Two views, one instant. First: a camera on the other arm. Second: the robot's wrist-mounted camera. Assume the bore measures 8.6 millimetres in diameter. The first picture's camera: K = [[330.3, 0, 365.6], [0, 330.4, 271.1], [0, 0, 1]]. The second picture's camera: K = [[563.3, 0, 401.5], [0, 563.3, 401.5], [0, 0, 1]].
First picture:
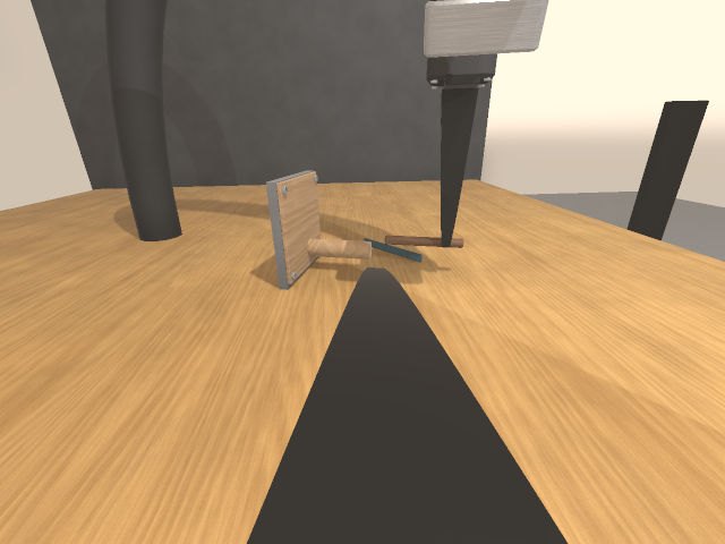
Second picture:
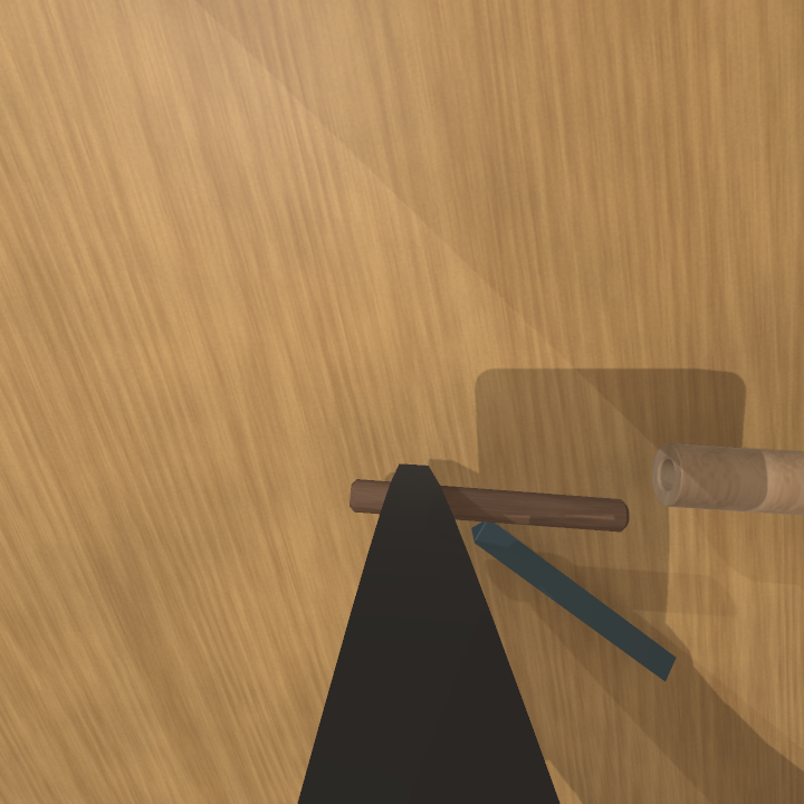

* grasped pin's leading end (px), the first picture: [385, 239]
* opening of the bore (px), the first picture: [370, 250]
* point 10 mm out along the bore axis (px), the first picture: [380, 251]
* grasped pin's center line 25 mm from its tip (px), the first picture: [412, 240]
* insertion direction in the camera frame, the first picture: [-0.98, -0.06, 0.19]
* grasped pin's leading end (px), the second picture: [624, 515]
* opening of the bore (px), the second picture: [665, 474]
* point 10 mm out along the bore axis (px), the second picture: [628, 472]
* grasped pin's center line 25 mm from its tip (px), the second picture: [527, 508]
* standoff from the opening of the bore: 0.013 m
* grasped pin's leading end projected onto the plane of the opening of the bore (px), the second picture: [673, 518]
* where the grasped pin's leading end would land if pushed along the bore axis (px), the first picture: [371, 239]

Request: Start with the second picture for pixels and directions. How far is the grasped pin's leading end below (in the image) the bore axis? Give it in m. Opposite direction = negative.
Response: 0.011

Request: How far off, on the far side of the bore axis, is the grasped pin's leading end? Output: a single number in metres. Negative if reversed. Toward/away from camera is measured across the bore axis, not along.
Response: -0.004

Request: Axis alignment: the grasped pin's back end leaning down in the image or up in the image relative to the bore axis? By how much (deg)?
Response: 0.7° up

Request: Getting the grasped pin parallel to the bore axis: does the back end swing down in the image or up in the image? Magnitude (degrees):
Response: 0.7° down
